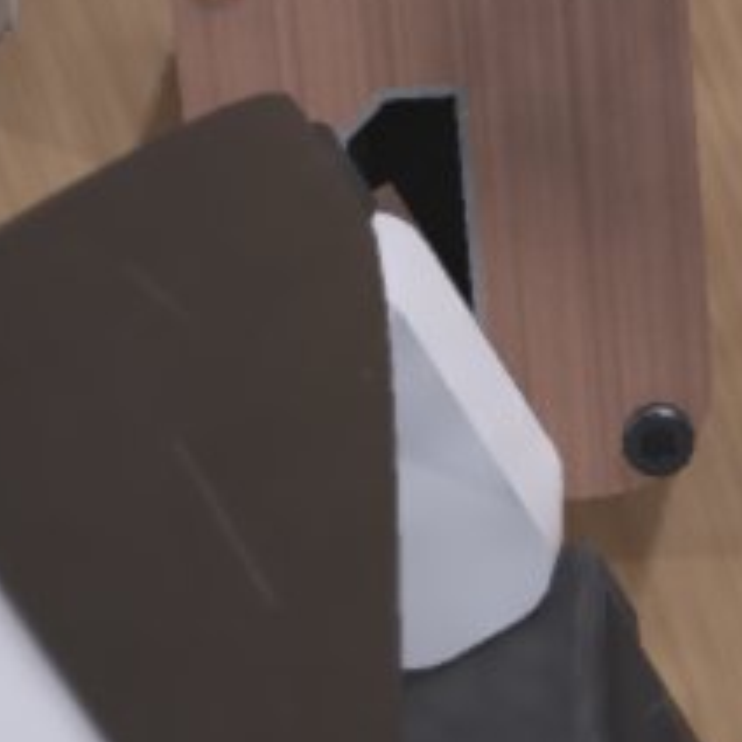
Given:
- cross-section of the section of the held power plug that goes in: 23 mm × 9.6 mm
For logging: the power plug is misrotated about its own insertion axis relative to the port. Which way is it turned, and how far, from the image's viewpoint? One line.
counterclockwise 27 degrees
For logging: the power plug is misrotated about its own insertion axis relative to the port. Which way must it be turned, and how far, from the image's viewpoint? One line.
clockwise 27 degrees
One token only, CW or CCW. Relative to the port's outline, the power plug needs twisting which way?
CW
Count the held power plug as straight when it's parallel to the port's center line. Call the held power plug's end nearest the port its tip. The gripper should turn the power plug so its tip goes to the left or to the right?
So the tip goes to the right.
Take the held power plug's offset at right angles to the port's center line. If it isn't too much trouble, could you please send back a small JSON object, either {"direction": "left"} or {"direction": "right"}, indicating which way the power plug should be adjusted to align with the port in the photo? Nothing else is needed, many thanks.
{"direction": "left"}
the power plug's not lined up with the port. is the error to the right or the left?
to the right
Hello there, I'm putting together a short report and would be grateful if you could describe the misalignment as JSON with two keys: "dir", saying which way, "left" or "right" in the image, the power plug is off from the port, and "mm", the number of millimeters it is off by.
{"dir": "right", "mm": 4.5}
